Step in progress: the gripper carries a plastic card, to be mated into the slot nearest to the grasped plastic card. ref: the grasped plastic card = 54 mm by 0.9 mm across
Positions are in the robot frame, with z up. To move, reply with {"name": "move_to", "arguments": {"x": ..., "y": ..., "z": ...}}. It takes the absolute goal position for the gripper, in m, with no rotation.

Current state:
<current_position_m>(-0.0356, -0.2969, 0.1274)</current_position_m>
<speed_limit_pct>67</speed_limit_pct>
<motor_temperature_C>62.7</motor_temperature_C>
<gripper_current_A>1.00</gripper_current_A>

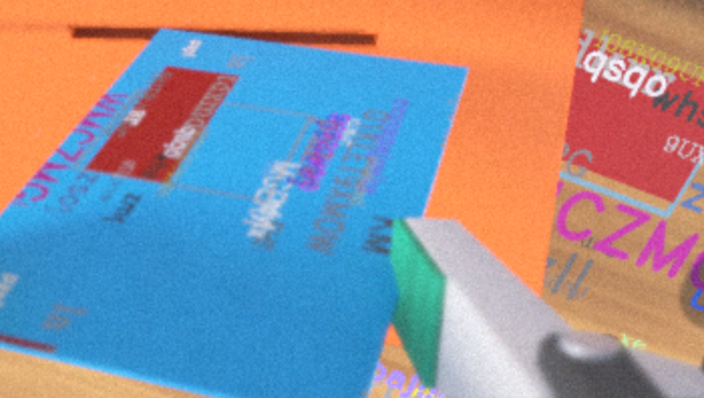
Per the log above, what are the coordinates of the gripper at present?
(-0.0356, -0.2969, 0.1274)
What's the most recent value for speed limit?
67%
